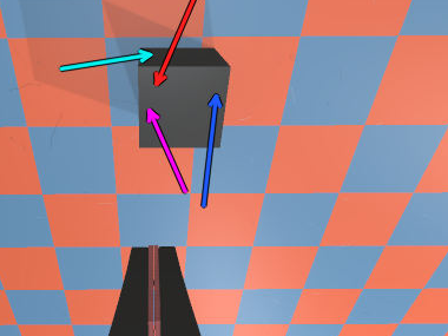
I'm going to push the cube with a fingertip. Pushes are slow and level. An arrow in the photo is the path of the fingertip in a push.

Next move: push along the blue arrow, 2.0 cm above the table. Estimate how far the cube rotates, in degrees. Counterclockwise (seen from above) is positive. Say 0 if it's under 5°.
41
